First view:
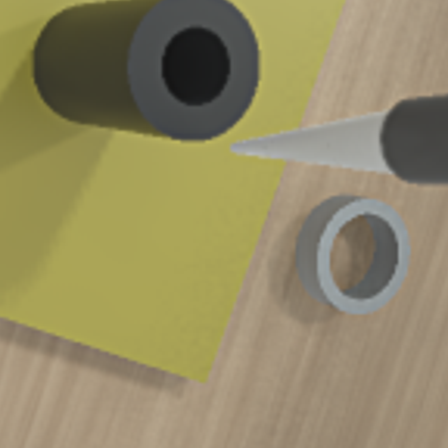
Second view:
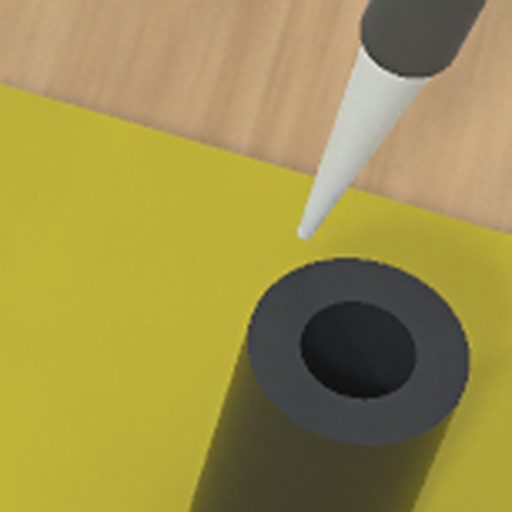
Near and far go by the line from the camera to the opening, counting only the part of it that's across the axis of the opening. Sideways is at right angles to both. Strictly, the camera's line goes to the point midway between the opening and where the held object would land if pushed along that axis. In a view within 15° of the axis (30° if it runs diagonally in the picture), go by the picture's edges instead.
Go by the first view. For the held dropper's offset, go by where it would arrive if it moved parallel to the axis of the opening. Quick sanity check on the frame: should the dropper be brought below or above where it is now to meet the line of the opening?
Above
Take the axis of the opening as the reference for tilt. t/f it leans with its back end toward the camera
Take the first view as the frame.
true
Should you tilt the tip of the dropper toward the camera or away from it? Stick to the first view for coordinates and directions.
toward
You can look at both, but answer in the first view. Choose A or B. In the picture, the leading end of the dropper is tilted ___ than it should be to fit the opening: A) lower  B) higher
A
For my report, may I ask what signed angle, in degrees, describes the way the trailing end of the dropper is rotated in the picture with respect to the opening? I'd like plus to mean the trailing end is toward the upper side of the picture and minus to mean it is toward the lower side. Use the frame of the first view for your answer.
+6°
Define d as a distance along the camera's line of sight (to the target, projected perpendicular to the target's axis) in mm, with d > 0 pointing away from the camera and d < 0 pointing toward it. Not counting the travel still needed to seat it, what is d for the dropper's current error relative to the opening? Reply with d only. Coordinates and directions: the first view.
7
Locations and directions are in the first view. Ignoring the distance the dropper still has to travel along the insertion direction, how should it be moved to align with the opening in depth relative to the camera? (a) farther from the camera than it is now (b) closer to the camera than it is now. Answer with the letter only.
b
